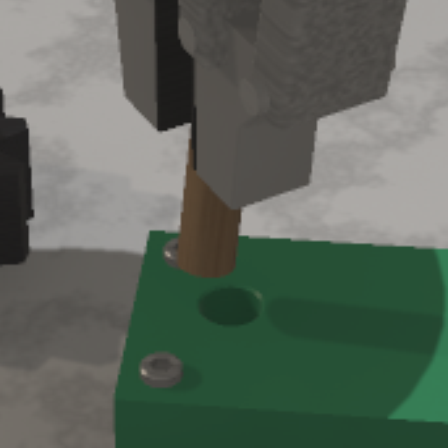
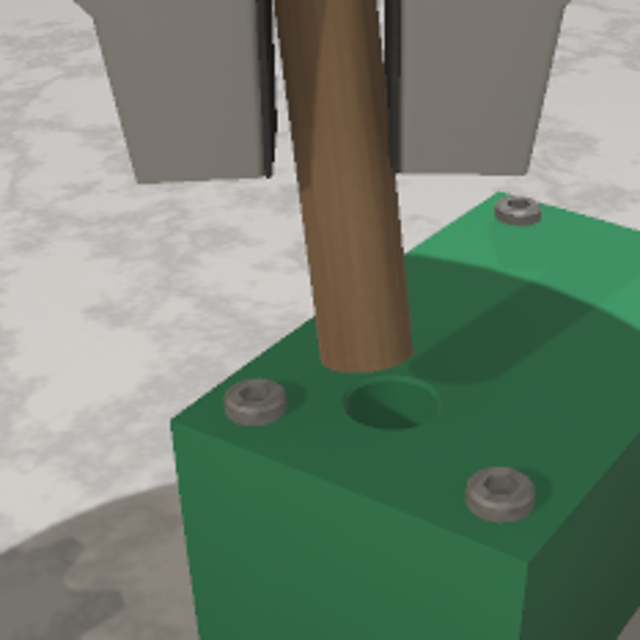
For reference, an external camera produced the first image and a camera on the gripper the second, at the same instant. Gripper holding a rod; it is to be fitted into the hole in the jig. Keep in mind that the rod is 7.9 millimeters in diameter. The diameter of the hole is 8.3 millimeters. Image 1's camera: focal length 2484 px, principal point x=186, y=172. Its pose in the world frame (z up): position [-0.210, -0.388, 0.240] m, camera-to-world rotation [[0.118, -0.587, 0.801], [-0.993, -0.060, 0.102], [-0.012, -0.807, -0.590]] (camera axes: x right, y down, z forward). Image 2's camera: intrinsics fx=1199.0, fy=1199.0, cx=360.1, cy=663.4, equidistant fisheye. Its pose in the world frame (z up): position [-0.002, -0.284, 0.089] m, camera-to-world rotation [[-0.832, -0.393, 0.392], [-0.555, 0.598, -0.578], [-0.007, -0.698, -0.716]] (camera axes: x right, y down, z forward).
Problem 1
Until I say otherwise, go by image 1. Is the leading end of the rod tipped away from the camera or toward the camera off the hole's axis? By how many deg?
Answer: Toward, 10 degrees
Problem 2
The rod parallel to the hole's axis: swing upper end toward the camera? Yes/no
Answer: Yes
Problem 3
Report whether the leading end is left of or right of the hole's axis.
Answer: Left
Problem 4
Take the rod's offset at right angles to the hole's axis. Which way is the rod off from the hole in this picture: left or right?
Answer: left
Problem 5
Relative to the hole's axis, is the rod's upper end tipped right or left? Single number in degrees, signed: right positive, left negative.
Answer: 6
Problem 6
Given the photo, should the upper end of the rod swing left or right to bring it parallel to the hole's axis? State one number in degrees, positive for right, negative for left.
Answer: -6
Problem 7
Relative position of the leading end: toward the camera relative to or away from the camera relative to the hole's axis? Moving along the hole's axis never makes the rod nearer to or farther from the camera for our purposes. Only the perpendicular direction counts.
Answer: Away
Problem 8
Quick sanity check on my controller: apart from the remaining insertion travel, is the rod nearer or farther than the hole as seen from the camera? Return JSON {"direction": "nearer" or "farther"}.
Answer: {"direction": "farther"}
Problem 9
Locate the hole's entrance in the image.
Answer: x=231, y=304
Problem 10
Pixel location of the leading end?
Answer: x=205, y=263
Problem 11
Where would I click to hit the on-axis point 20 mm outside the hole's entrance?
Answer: x=230, y=184
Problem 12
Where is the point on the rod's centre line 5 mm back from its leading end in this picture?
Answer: x=209, y=230
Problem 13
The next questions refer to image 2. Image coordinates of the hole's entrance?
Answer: x=391, y=401
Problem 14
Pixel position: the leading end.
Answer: x=367, y=355
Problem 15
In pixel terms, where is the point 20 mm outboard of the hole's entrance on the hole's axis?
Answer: x=393, y=197
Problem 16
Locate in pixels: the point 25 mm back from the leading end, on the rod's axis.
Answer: x=332, y=64
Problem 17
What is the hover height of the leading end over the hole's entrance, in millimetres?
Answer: 6.5 mm
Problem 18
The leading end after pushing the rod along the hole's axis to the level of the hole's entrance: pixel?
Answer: x=367, y=417
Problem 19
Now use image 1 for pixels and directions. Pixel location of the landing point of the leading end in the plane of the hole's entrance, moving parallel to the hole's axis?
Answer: x=206, y=301
